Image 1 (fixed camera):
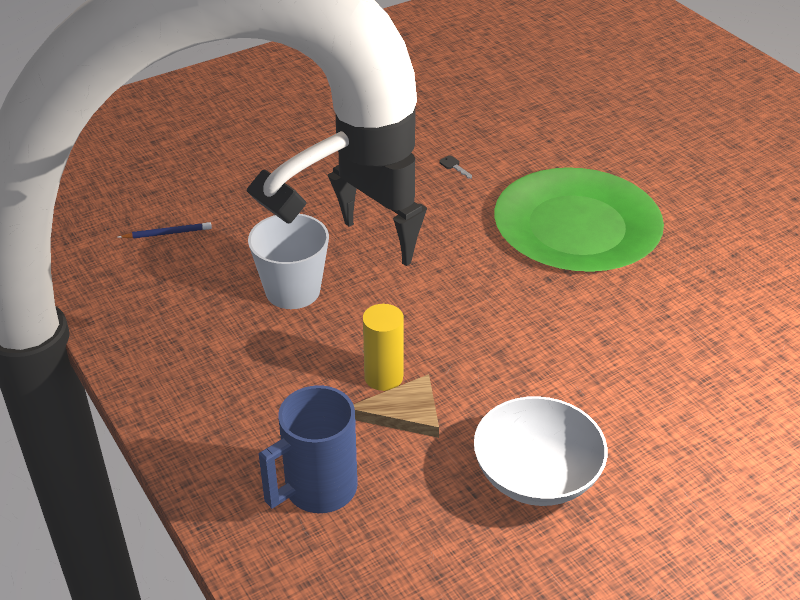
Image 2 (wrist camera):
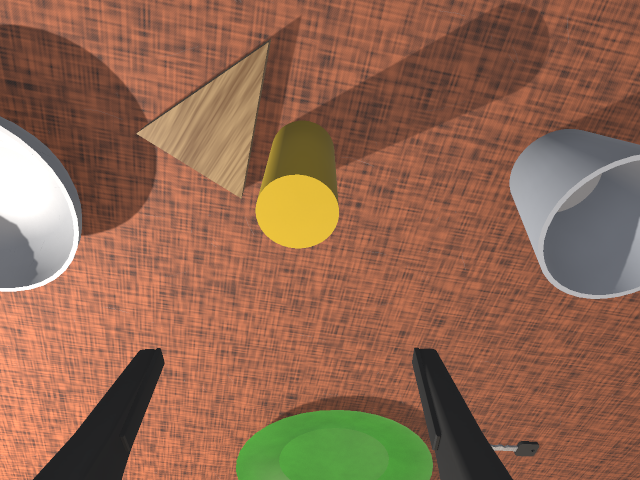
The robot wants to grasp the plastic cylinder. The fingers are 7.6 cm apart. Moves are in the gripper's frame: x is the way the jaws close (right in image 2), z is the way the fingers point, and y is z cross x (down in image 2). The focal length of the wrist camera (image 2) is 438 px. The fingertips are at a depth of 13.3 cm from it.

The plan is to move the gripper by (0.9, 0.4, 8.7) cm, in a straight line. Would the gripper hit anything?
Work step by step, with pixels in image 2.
Path of the gripper's tip: (288, 354) to (317, 223)
Height above the table: 18.8 cm to 10.1 cm
Nothing is in the way.
Answer: No.
